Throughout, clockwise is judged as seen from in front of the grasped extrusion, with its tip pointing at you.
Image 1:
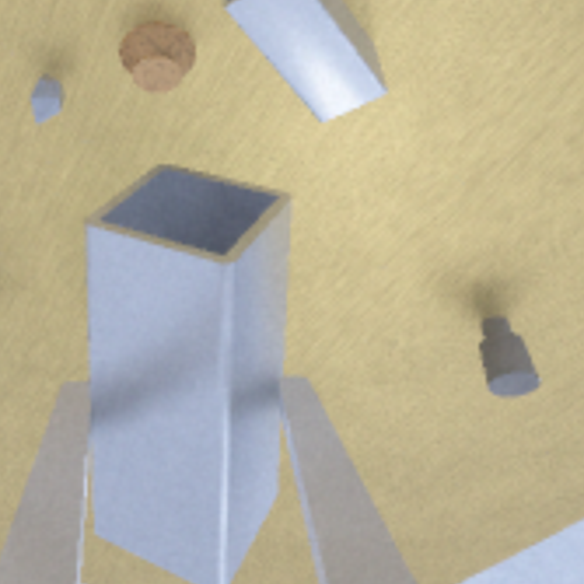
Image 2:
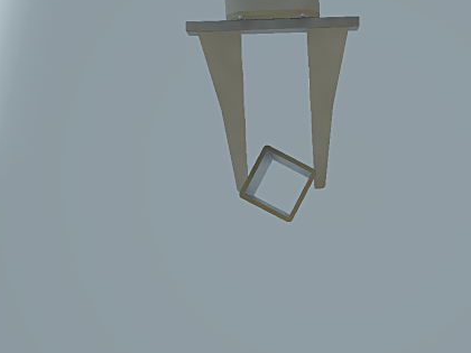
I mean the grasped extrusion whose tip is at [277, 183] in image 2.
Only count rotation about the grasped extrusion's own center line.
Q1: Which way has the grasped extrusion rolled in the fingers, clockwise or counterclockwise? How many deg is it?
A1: 30.5 degrees clockwise
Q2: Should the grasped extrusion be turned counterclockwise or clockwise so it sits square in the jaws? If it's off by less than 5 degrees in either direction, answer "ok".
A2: Counterclockwise
